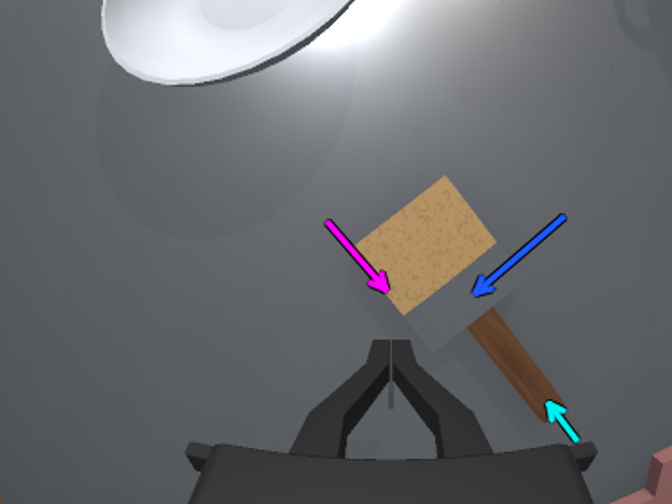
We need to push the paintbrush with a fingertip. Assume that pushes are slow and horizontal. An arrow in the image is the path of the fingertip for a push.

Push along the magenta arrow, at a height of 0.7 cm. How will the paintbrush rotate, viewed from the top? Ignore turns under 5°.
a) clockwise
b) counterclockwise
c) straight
b
